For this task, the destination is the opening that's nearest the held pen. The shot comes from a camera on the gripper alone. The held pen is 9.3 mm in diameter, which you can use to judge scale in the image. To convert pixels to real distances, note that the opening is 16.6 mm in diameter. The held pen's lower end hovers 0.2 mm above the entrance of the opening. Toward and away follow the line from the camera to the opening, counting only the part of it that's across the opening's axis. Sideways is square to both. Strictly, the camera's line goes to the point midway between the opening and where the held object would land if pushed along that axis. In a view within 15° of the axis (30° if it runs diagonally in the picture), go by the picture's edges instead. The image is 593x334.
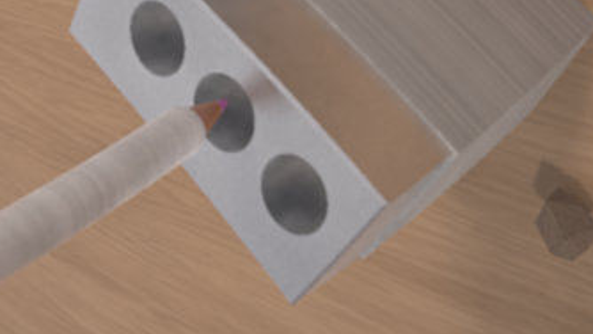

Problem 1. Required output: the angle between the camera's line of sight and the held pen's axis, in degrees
38.4
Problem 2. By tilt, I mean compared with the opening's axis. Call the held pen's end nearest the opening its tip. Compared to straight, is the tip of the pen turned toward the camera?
No
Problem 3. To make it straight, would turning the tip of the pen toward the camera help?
Yes
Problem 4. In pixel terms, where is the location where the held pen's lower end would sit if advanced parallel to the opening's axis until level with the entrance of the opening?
(226, 101)
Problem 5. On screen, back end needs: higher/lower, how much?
Higher, 6.0°
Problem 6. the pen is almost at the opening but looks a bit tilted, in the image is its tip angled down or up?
its tip is angled up.
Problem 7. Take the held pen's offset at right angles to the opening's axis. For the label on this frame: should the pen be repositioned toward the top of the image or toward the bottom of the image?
Bottom
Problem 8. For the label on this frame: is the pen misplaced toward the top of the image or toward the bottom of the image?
Top
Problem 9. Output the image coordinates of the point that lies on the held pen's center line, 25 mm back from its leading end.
(152, 151)
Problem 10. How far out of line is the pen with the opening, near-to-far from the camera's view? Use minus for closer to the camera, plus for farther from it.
-2.3 mm
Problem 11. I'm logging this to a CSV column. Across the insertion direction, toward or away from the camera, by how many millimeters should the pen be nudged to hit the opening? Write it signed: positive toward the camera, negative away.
-2.3
